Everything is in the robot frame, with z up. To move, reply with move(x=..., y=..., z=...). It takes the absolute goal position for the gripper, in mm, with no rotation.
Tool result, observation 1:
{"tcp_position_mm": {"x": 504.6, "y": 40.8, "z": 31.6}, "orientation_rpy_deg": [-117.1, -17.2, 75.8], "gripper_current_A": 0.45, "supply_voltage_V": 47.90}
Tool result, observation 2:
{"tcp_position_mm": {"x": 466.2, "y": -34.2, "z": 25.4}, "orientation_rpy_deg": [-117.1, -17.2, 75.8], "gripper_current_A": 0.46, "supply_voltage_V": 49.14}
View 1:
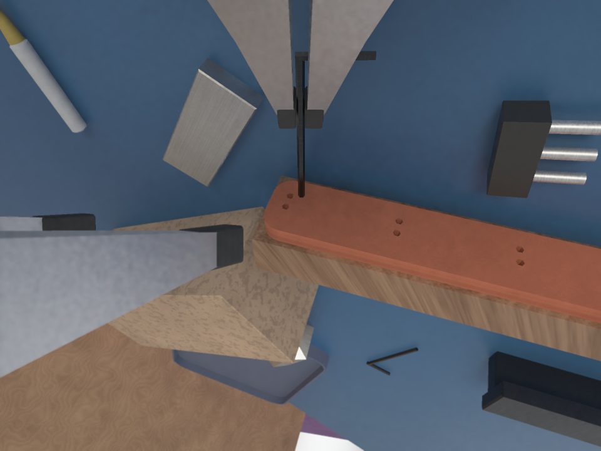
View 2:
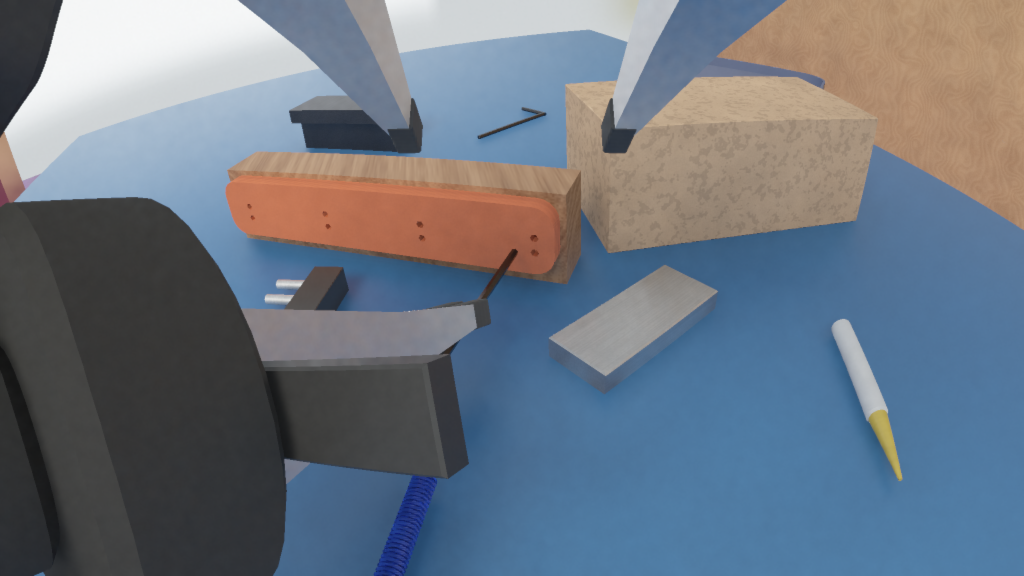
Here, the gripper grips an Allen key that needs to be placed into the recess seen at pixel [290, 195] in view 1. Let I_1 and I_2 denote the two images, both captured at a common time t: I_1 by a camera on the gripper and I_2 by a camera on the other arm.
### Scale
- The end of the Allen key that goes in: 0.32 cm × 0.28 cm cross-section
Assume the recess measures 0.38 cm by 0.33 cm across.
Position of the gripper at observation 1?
{"x": 504.6, "y": 40.8, "z": 31.6}
